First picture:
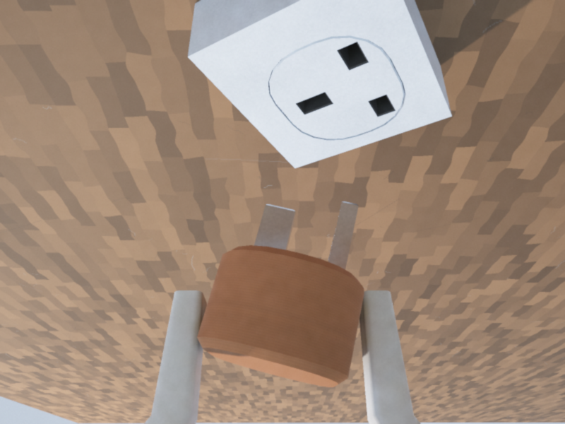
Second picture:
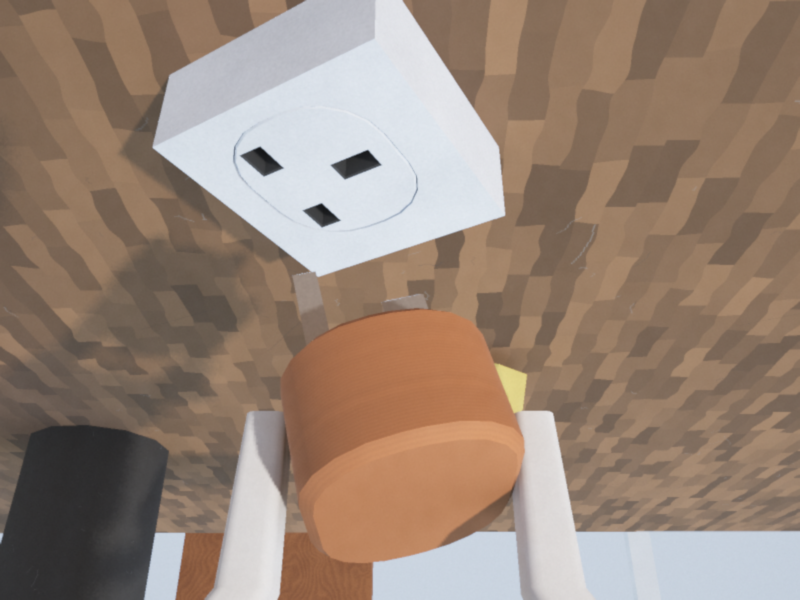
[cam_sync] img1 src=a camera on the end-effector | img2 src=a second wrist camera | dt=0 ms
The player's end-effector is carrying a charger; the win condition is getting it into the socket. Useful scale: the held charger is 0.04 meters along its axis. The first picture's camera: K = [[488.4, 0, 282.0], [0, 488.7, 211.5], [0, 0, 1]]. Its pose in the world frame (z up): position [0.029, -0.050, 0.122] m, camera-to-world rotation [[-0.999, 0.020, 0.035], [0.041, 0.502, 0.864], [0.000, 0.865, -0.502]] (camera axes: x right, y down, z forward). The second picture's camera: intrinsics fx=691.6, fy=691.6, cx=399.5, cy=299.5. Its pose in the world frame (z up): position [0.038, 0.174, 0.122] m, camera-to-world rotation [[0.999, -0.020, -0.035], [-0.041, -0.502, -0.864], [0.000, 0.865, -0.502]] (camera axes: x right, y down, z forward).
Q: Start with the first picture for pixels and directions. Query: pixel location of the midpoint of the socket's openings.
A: (337, 94)

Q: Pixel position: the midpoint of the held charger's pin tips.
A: (308, 215)

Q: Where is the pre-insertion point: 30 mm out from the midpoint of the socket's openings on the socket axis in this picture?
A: (344, 180)

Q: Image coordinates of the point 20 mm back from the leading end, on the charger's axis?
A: (290, 288)

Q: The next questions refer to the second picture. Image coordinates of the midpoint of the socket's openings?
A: (327, 176)

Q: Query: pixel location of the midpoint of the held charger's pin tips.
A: (363, 310)

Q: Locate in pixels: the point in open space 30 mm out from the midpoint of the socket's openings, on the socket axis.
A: (319, 292)

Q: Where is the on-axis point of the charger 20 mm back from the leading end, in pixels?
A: (387, 400)

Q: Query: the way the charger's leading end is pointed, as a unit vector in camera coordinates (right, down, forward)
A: [-0.24, -0.76, 0.60]

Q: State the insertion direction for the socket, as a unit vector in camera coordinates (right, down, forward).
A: [0.00, -0.86, 0.50]

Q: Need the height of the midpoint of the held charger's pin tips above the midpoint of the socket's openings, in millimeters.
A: 37

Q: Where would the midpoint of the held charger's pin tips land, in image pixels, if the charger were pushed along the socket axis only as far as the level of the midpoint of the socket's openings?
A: (367, 159)

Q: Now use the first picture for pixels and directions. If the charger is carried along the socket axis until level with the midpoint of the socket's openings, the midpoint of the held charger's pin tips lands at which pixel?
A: (305, 107)

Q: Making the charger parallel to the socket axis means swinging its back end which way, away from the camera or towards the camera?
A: Towards

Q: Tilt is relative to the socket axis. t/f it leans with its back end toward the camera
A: false

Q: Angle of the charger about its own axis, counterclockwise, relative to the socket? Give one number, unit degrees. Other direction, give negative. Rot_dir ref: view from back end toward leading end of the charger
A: -30

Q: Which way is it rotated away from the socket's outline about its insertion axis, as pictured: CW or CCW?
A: CW

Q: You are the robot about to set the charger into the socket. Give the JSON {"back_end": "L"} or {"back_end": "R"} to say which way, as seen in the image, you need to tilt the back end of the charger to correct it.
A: {"back_end": "R"}

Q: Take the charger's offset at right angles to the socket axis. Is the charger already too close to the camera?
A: No

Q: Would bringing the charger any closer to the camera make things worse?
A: No

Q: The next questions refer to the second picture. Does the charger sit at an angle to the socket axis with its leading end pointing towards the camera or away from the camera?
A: Away

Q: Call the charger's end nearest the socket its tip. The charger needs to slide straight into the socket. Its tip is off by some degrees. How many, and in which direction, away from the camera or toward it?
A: 10 degrees, away from the camera.
